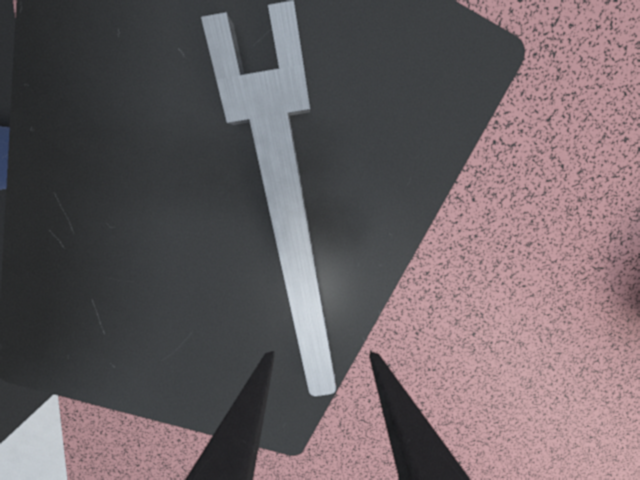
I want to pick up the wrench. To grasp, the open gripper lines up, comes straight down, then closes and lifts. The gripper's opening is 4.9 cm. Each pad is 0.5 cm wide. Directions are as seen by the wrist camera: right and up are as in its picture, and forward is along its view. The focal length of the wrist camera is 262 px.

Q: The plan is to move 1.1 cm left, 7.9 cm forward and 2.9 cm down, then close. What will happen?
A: It swings in the fingers, since they grip too far from its center of mass.
